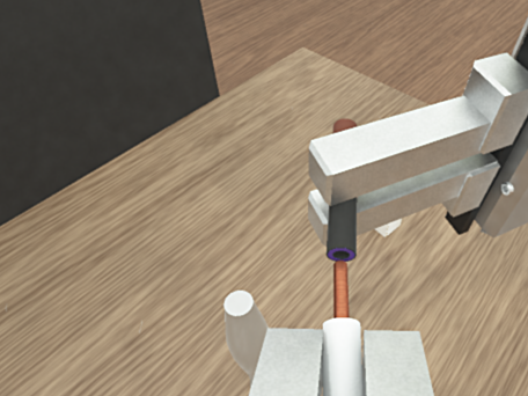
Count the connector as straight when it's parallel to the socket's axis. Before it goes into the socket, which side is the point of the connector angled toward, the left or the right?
It's angled toward the left.
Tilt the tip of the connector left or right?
Right
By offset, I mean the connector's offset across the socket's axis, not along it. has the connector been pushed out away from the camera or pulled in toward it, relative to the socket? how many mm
pushed out away from the camera, 4.0 mm
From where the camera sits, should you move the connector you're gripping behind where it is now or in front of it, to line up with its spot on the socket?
In front
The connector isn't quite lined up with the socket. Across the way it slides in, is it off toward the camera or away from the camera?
away
